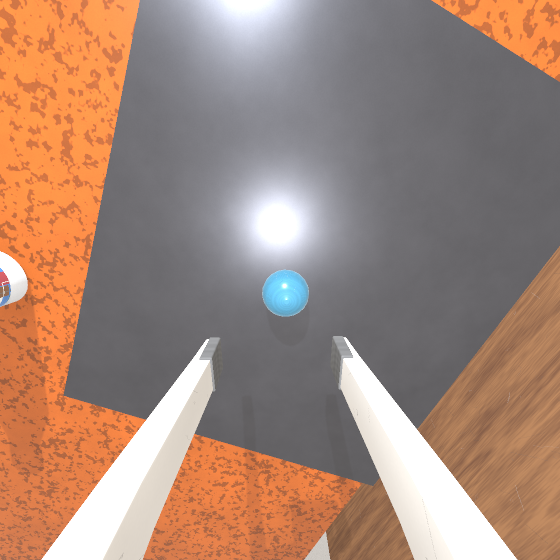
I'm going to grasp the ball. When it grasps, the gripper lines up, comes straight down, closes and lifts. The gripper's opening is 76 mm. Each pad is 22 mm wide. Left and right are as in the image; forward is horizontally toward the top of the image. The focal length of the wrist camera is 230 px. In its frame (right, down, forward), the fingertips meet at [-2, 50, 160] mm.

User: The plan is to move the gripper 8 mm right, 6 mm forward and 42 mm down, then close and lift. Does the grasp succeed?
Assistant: No
